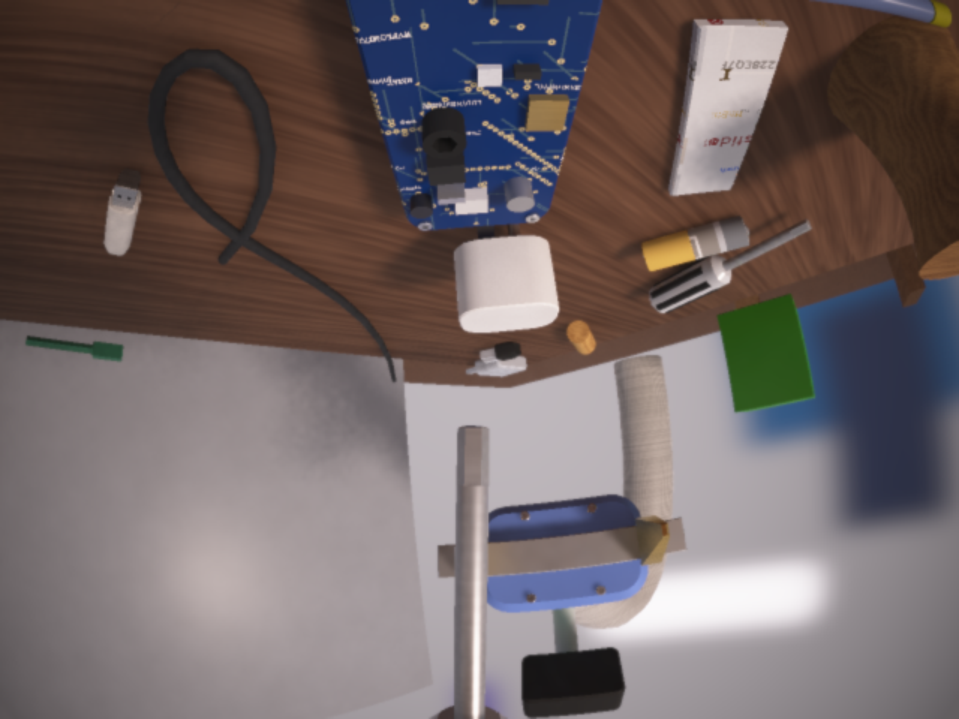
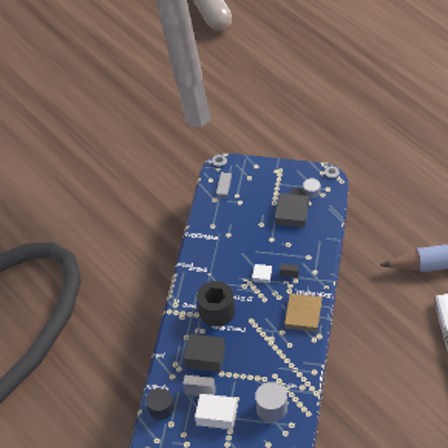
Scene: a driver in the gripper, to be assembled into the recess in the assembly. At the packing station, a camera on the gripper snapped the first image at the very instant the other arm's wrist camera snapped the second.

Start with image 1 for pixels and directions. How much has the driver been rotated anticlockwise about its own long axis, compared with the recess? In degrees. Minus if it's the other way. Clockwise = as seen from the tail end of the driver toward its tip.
-1
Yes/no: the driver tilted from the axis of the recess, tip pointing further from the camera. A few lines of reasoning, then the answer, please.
Tip at (473, 427)
50 mm back along its center line: (469, 699)
If it were straight, that would be at (497, 691)
The difference has a component of 7.2 px nearer to the camera
At about 2.69 px/mm, that's 7.2 / 2.69 = 2.7 mm
Its tail end leans asin(2.7 / 50) = 3° that way, so its tip points further from the camera
Answer: Yes
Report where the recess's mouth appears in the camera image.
(444, 145)
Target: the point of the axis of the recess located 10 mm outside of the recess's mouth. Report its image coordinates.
(446, 180)
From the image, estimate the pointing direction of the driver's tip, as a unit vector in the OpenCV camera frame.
[0.02, -0.96, 0.28]
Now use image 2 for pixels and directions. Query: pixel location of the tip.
(198, 120)
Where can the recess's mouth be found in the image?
(214, 295)
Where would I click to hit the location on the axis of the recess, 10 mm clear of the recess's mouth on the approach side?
(211, 272)
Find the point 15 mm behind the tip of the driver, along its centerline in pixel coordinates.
(183, 55)
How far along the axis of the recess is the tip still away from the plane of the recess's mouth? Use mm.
60.3 mm
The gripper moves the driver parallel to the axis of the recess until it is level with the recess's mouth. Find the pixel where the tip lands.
(220, 296)
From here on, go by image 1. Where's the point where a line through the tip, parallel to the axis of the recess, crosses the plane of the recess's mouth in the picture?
(451, 145)
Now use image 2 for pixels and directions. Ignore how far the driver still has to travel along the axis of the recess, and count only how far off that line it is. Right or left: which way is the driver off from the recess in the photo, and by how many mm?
Right, 1.4 mm
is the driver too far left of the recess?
no
